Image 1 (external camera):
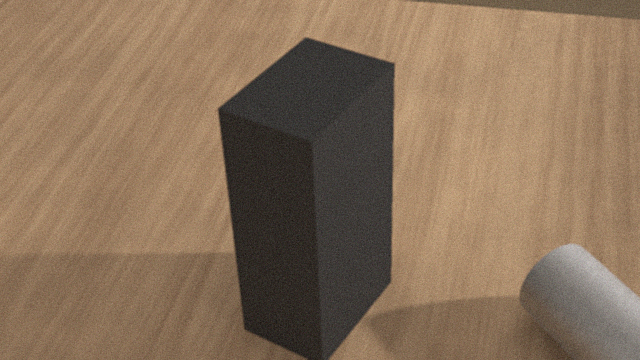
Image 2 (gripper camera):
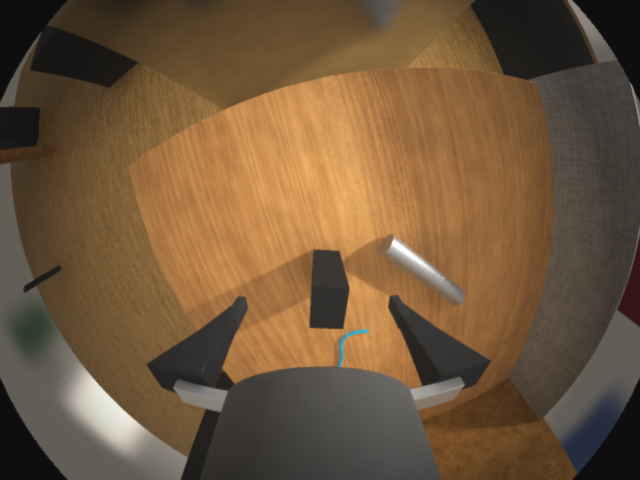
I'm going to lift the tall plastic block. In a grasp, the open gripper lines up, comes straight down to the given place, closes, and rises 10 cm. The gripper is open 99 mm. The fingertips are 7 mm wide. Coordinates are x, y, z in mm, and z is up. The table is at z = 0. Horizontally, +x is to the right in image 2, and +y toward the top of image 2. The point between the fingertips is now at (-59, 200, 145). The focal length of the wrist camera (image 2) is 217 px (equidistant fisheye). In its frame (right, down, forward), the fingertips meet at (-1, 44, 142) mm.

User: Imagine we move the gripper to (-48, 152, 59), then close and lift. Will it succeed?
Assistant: Yes

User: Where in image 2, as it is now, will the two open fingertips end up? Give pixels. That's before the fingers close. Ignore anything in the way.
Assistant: (283, 296) and (369, 295)

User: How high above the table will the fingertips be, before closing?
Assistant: 59 mm
